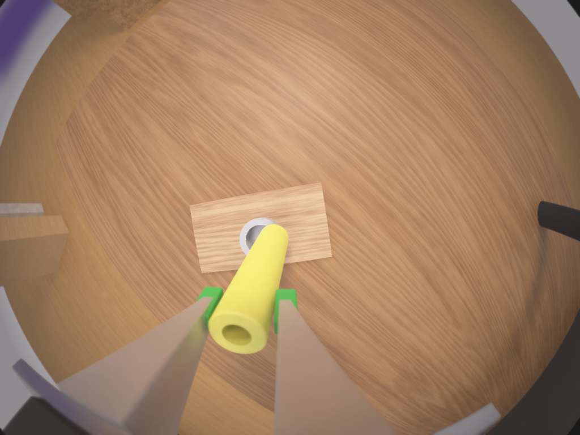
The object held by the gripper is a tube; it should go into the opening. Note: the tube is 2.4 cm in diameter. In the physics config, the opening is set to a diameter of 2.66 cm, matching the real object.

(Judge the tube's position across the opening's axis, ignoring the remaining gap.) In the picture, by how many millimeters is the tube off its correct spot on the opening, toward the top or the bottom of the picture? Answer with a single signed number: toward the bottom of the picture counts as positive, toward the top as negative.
-2.9 mm
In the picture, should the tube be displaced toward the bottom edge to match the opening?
Yes
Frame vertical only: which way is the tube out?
Toward the top
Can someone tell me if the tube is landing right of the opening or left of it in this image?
It's landing right of it.
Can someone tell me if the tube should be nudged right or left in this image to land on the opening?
It should be nudged left.
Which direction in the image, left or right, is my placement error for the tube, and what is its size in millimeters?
Right, 12.7 mm
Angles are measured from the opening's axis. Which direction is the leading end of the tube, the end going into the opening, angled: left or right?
right
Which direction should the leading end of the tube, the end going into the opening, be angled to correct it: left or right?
left
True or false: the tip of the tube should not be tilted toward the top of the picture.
True
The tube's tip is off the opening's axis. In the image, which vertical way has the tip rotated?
Up
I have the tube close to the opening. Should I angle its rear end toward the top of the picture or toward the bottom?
Top
